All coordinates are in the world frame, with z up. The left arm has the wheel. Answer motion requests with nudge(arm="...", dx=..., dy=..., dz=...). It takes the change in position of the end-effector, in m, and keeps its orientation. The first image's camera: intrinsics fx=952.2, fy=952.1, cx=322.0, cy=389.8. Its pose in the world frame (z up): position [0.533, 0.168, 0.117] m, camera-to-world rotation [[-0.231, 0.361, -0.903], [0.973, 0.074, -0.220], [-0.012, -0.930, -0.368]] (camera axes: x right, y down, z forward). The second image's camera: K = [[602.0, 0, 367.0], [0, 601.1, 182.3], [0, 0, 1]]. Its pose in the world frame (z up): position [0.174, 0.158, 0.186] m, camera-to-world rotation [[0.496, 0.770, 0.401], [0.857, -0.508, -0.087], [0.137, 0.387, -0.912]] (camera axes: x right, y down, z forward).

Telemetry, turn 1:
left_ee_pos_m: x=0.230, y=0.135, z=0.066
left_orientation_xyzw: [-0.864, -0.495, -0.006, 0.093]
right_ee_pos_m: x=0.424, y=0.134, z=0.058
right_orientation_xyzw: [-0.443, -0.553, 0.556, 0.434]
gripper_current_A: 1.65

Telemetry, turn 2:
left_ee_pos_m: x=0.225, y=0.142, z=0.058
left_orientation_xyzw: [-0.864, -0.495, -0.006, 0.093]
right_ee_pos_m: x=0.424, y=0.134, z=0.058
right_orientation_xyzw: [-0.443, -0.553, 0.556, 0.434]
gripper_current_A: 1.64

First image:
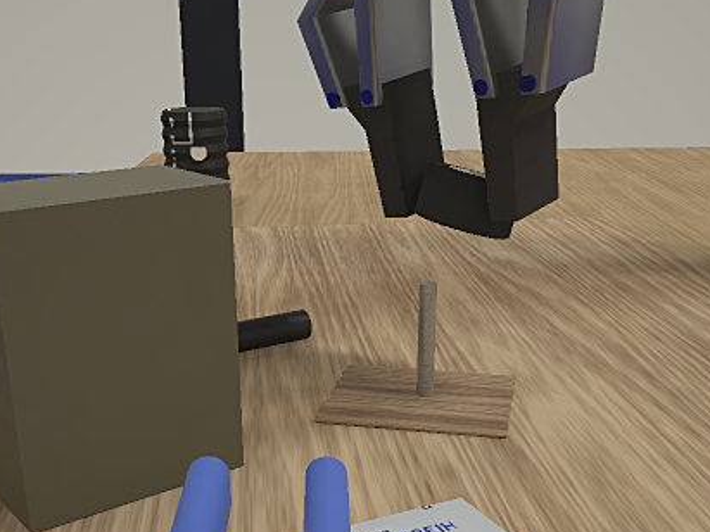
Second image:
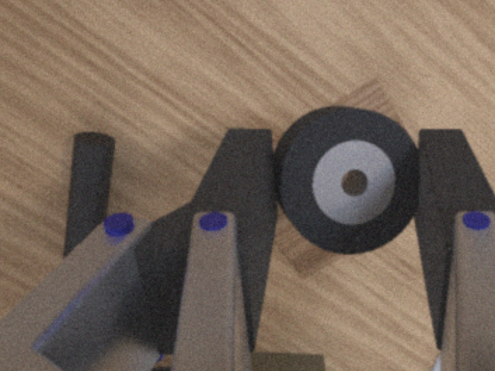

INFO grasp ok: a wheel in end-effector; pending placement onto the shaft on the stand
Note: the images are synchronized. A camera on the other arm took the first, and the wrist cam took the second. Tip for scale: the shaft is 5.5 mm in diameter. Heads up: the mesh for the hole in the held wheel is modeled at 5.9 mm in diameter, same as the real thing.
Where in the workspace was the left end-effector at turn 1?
x=0.230, y=0.135, z=0.066

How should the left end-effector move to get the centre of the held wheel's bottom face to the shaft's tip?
nudge(arm="left", dx=0.023, dy=-0.007, dz=-0.013)
